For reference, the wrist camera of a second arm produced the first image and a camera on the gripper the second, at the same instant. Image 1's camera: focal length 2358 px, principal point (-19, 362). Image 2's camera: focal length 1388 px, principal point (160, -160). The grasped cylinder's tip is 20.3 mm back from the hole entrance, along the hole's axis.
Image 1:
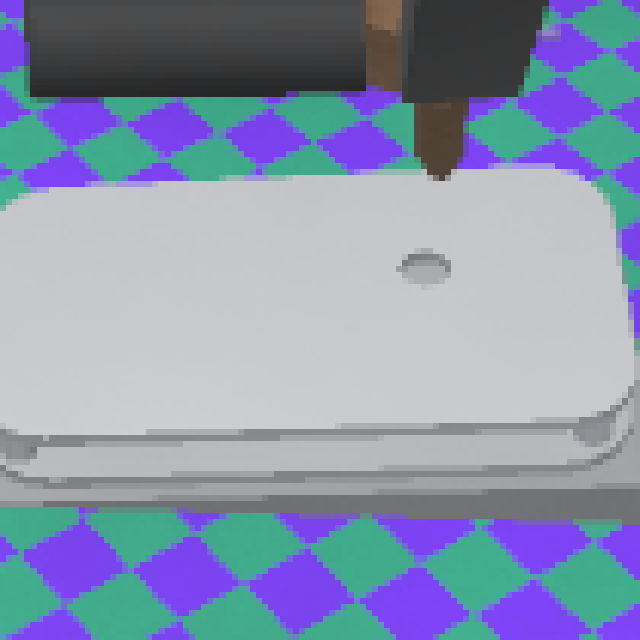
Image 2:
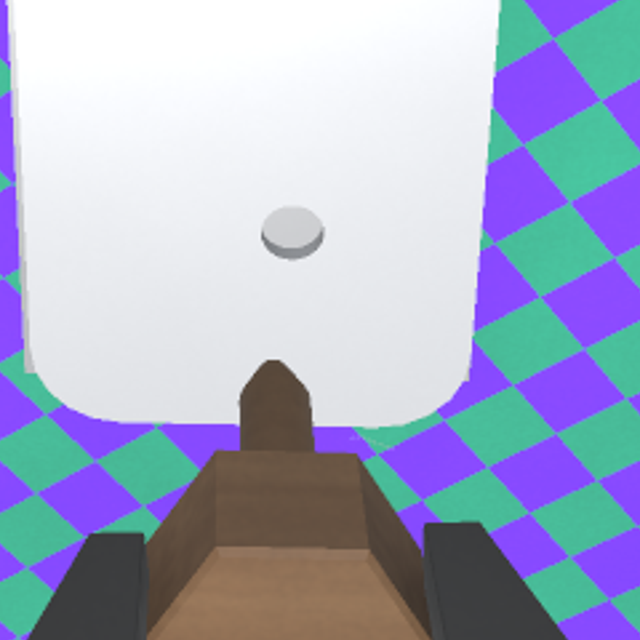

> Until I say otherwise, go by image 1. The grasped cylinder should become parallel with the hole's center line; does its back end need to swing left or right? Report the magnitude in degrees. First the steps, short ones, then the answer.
Tip at (439, 172)
10 mm back along its center line: (441, 114)
If it were straight, that would be at (441, 114)
The difference has a component of 0.0 px right
At about 7.98 px/mm, that's 0.0 / 7.98 = 0.0 mm
Its back end leans asin(0.0 / 10) = 0° that way
Final answer: 0°
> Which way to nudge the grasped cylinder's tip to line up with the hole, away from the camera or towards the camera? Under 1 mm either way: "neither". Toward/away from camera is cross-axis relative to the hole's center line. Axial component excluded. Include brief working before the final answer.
Image 1: tip at (439, 172), hole at (425, 268)
Image 2: tip at (273, 372), hole at (292, 233)
Let g be the gap along the axis, d the offset away from image 1's camera, and s the offset to the right in image 1
s ≈ 1.6 mm
In image 1 it looks 12.6 mm out along the axis: 0.72 g + 0.7 d = 12.6
In image 2 it looks -3.0 mm across the axis (right is positive): 0.98 d - 0.18 s = -3.0
Solving: g = 20.2 mm, d = -2.8 mm
Final answer: Away
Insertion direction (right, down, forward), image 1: [0.12, 0.69, 0.72]
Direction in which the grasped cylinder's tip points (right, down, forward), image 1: [0.12, 0.69, 0.72]
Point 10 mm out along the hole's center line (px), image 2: (297, 291)
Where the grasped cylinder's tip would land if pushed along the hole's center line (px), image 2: (265, 243)
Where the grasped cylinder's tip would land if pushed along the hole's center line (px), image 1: (436, 282)
